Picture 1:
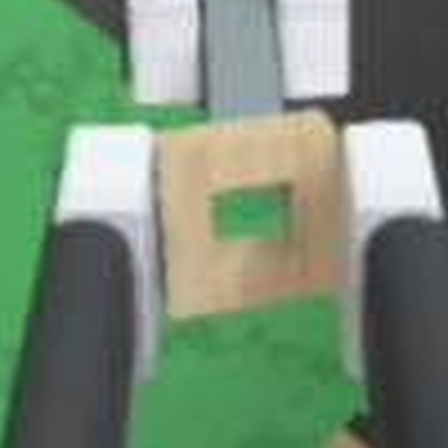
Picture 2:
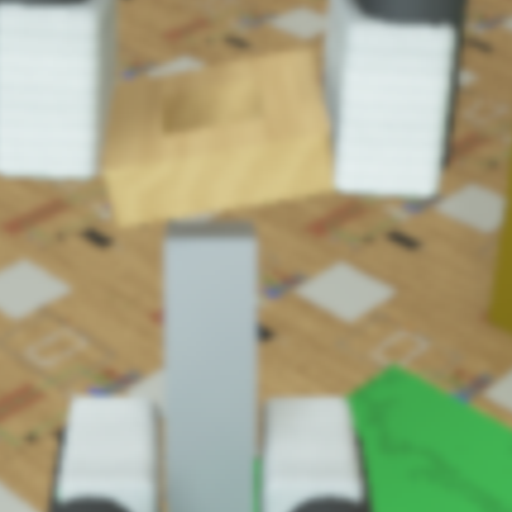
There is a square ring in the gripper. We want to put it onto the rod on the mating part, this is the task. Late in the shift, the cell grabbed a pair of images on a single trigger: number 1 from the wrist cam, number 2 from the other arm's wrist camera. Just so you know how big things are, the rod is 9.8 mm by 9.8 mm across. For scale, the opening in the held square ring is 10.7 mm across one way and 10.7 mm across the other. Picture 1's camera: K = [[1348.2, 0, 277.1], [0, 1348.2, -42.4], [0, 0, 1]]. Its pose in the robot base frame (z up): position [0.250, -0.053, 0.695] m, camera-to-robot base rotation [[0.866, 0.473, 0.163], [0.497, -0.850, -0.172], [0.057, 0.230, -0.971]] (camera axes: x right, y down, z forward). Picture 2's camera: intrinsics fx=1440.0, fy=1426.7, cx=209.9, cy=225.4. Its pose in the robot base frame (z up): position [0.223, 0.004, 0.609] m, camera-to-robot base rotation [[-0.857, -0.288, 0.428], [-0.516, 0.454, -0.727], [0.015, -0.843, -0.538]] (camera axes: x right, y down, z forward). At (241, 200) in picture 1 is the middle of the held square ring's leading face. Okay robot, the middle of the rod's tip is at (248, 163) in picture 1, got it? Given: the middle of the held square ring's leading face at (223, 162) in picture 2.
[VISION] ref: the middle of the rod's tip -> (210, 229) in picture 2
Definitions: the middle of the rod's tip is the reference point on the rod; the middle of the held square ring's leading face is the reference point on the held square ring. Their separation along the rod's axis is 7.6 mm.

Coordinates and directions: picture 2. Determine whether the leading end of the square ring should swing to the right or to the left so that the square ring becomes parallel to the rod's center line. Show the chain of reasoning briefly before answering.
Leading end at (223, 162)
10 mm back along its center line: (207, 78)
If it were straight, that would be at (224, 70)
The difference has a component of 16.9 px to the left
At about 9.46 px/mm, that's 16.9 / 9.46 = 1.8 mm
Its tail end leans asin(1.8 / 10) = 10° that way, so its leading end points to the right
Final answer: left
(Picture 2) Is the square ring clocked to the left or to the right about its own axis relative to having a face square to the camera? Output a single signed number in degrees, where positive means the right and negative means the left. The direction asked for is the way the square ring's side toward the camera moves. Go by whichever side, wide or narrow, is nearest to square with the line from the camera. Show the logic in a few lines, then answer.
Across its leading end, its midline runs from (119, 180) to (329, 144)
Square to the camera, that would run from (119, 183) to (328, 141)
So it's rolled about 3° to the left
Final answer: -3
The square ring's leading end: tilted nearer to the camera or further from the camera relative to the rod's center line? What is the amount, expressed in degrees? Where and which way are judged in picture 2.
16° further
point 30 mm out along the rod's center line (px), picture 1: (263, 335)
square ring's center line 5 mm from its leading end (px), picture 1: (250, 217)
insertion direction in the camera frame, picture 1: [-0.08, -0.55, 0.83]
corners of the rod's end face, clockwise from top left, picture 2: (167, 219), (253, 219), (256, 239), (164, 239)
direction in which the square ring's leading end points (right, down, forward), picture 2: [0.18, 0.86, 0.47]
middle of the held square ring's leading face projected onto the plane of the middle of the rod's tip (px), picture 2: (223, 230)
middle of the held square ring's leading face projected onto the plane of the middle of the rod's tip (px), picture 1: (238, 160)
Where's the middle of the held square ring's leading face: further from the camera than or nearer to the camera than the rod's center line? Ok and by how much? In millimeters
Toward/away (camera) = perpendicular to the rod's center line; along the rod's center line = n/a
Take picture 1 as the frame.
0.6 mm nearer
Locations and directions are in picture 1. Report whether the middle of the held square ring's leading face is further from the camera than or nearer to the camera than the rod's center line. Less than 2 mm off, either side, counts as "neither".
neither
